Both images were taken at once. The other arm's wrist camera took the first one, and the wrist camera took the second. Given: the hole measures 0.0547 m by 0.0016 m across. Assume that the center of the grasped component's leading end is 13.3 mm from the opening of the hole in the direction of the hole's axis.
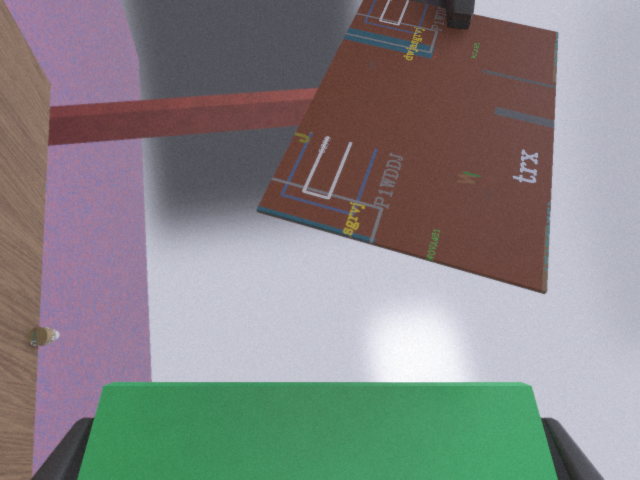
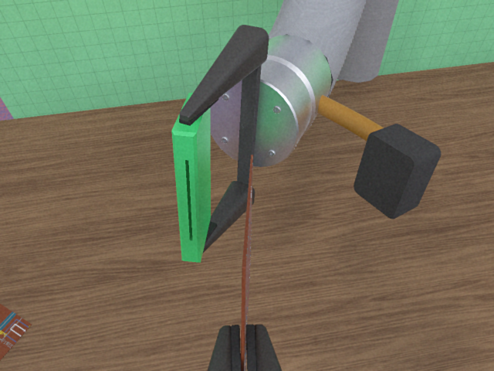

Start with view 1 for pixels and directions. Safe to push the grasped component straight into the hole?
No. Swing the grasped component's tail end 18 degrees to the left, pivoting on its tip. Turn it 3 degrees clockwise, as seen from its tail end. Move the grasped component 14.5 mm to the left and 30.4 mm further from the camera. Then slide it straight in.
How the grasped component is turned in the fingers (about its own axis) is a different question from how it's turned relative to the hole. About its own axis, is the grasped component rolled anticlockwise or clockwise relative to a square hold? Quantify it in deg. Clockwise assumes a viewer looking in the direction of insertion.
Clockwise, 2 degrees
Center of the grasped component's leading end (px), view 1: (395, 250)
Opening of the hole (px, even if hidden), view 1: (329, 387)
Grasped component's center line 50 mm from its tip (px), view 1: (439, 88)
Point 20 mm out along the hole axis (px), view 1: (327, 306)
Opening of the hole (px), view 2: (189, 204)
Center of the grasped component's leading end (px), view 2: (250, 211)
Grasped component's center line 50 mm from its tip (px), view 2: (247, 275)
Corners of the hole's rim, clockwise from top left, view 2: (185, 161), (188, 161), (192, 240), (189, 239)
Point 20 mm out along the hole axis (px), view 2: (180, 232)
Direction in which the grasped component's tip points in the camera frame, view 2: [0.04, -0.36, 0.93]
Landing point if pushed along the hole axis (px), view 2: (252, 192)
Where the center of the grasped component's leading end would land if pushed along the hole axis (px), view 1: (402, 315)
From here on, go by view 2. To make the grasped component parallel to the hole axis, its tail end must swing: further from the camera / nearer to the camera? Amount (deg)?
Further, 18 degrees
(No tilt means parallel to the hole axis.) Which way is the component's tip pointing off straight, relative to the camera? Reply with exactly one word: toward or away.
away
